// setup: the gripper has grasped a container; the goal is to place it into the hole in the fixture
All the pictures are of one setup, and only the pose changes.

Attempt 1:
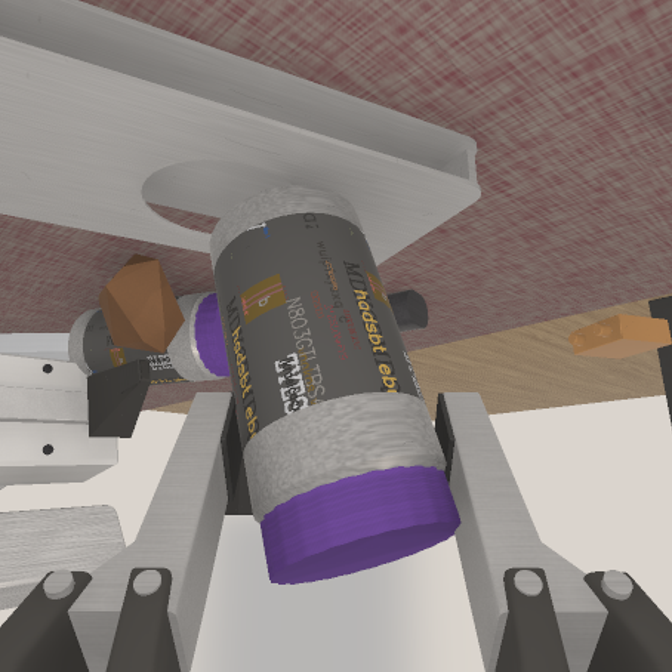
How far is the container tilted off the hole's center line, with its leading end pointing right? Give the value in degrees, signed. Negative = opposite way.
-12
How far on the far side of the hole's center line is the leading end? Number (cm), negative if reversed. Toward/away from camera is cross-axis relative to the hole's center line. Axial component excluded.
-0.4
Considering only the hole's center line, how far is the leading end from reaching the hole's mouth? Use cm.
1.1 cm

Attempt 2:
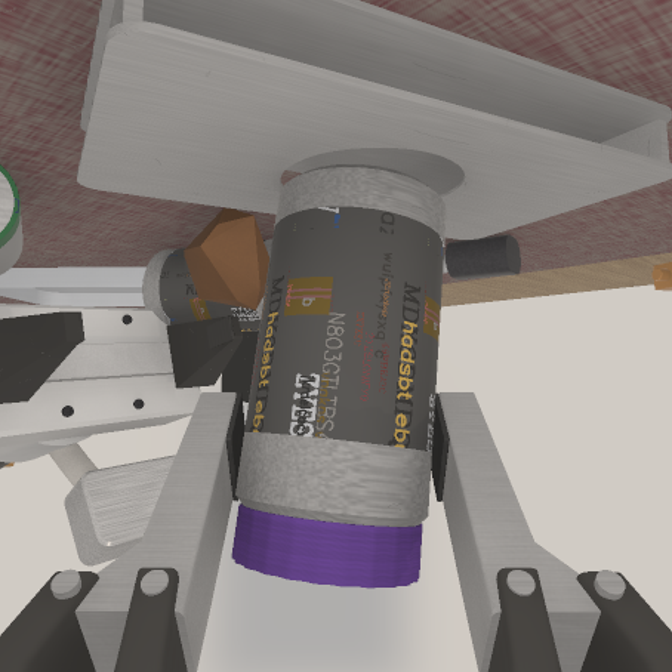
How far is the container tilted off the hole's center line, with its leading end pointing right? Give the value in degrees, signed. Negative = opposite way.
6
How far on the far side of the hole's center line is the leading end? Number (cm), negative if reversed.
0.2
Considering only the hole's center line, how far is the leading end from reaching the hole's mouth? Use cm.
0.4 cm

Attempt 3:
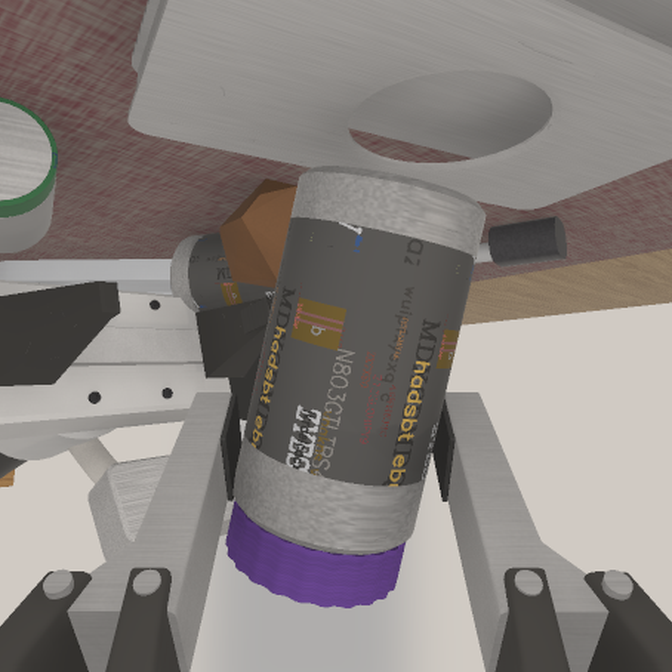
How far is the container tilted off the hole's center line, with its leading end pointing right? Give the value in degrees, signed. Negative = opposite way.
14
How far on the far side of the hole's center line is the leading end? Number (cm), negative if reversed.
-0.3
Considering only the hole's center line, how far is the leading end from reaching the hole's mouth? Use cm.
1.7 cm

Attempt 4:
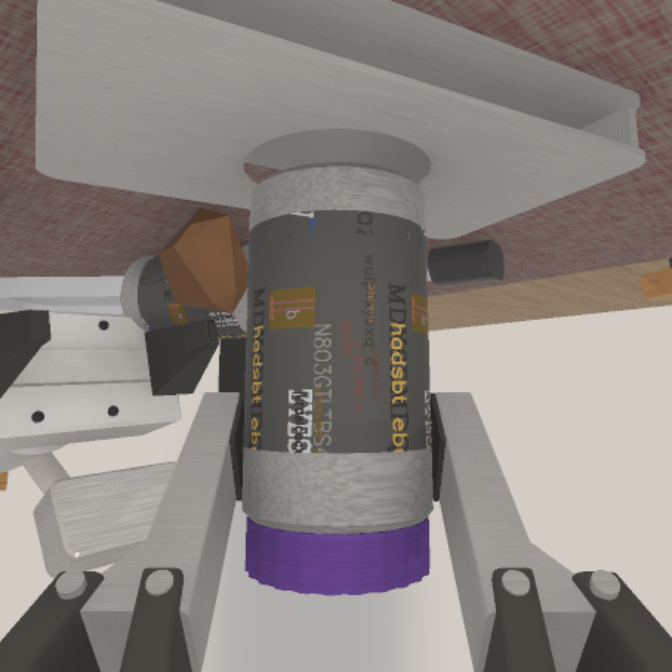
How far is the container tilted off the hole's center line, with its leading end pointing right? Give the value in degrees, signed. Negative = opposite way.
0
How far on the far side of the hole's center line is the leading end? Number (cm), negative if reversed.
0.0
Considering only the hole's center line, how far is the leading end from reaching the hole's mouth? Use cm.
0.6 cm

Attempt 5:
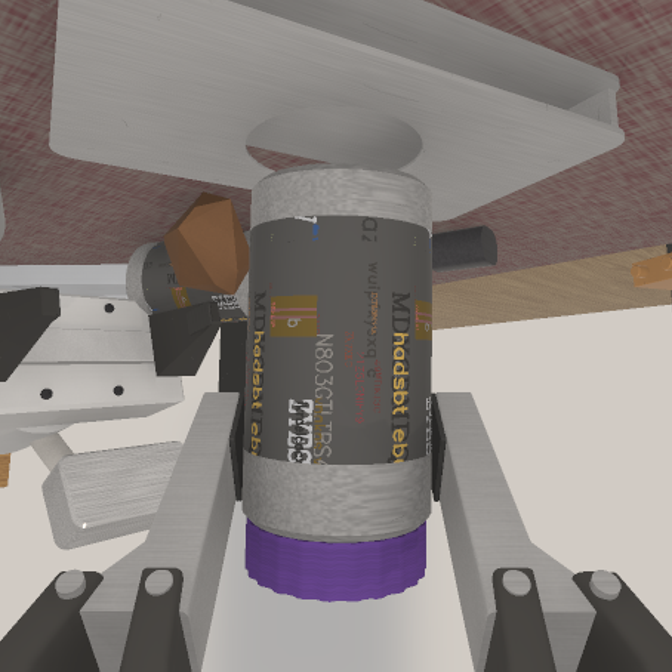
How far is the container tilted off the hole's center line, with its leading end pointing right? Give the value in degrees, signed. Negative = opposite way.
1
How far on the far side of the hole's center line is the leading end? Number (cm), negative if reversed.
-1.3
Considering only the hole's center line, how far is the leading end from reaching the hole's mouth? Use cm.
1.6 cm

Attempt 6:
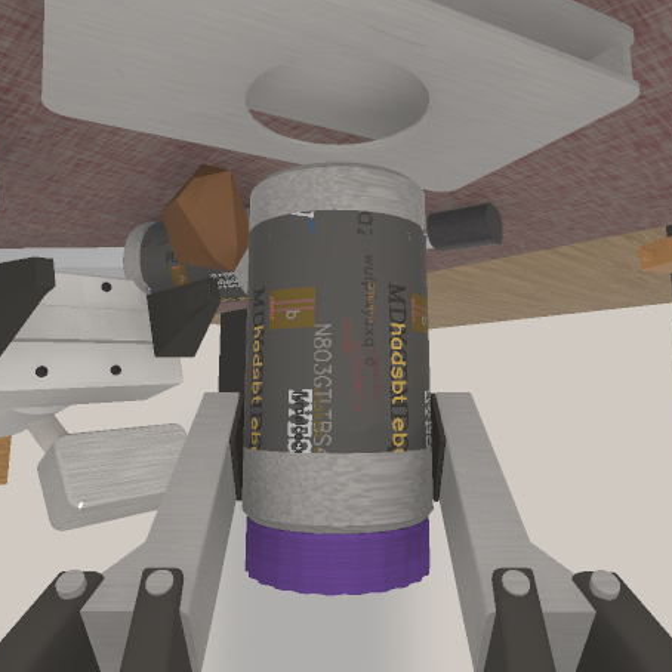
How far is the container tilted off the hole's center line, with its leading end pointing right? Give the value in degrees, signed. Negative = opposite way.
0
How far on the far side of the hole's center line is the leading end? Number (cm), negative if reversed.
0.0
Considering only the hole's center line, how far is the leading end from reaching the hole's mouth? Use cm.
2.5 cm
